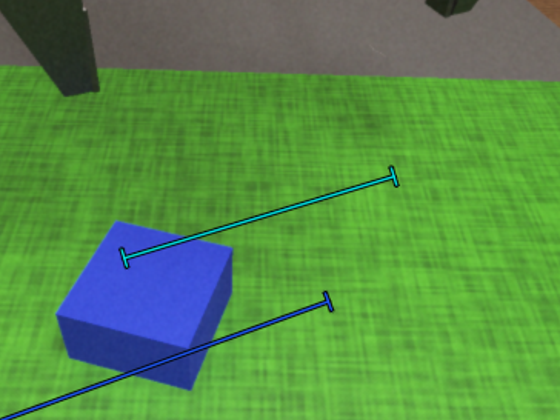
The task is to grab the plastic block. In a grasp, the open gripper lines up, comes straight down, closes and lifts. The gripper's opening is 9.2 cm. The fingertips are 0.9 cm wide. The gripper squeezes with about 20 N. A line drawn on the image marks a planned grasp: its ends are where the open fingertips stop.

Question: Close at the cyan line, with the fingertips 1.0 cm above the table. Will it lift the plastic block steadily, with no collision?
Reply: No.
